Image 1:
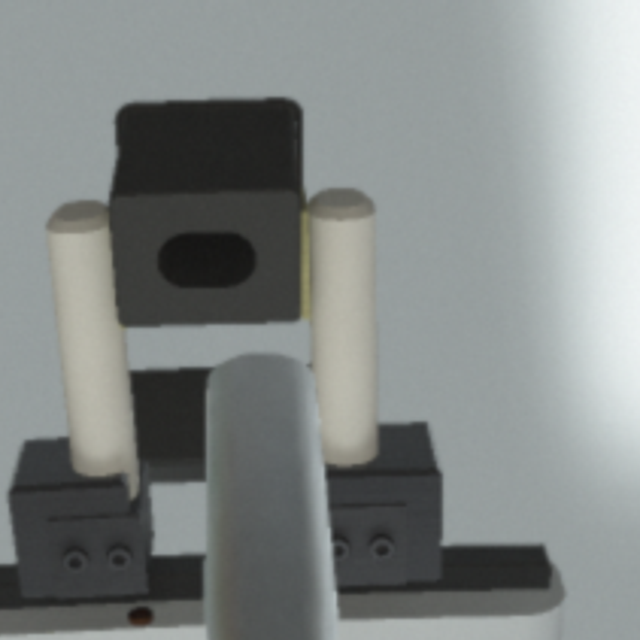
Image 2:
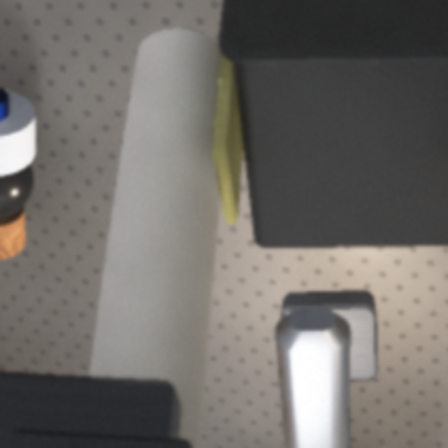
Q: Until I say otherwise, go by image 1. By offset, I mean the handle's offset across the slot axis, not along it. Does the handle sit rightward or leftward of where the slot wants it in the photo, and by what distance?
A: Rightward, 7.7 mm

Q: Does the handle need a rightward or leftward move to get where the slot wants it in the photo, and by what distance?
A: Leftward, 7.7 mm

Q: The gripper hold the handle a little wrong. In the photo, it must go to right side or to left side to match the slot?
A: Left side

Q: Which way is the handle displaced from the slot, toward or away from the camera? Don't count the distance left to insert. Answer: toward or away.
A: toward

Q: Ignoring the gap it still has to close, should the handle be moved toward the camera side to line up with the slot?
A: No

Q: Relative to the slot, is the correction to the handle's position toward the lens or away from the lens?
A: Away from the lens
